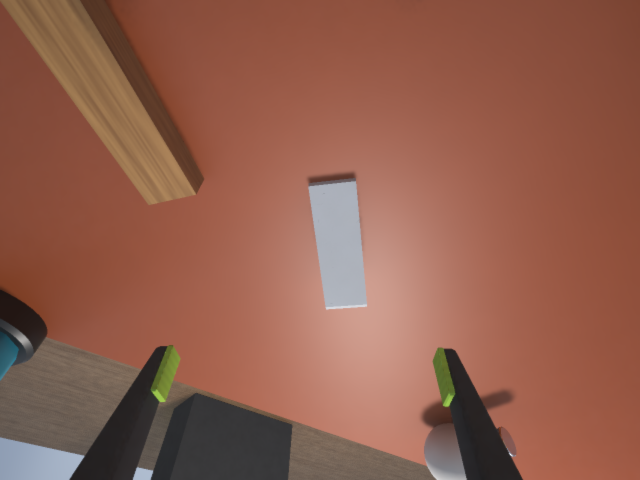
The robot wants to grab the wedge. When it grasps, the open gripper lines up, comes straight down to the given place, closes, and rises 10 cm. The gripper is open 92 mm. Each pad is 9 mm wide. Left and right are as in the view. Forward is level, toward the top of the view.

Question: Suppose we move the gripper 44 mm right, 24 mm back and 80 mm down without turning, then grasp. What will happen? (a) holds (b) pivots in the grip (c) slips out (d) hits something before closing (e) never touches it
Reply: a

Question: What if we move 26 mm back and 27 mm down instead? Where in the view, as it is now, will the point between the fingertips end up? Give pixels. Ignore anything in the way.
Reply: [309, 328]

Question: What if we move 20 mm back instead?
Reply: [305, 379]

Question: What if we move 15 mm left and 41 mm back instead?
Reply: [273, 401]

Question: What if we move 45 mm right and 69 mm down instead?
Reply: [401, 230]

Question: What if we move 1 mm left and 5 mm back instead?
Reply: [302, 359]

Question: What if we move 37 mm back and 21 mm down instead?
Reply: [309, 353]
